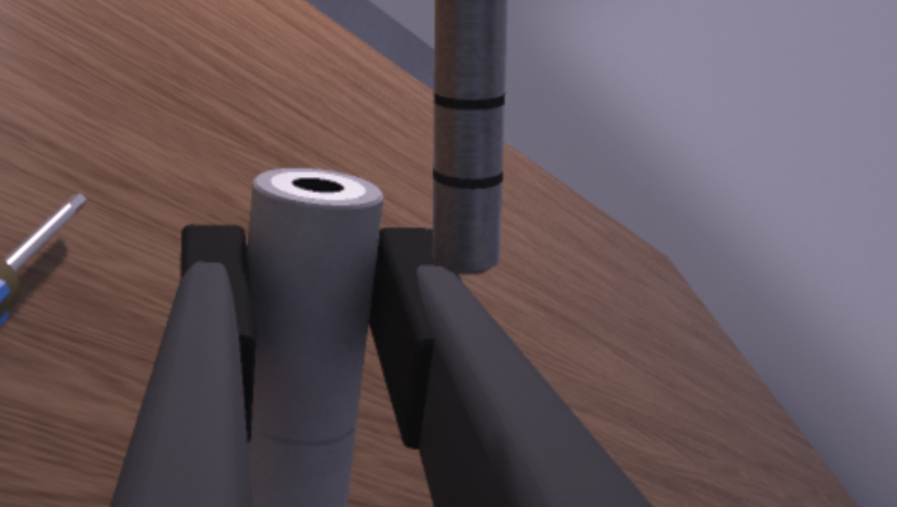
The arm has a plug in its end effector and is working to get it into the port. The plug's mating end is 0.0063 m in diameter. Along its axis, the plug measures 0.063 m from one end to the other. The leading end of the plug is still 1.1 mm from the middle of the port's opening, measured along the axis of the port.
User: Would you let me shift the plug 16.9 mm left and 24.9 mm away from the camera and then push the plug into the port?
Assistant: No. Tilt the plug's rear end 6.3° right and 3.9° away from the camera, pivoting on its tip. Then make that move, and slide it straight in.
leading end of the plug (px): [465, 265]
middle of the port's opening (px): [317, 185]
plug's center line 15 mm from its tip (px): [468, 117]
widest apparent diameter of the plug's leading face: 47 px
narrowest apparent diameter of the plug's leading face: 18 px
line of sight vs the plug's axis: 66.2°
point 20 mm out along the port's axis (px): [333, 30]
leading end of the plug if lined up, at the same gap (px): [318, 176]
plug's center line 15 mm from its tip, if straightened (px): [486, 115]
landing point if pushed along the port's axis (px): [464, 276]
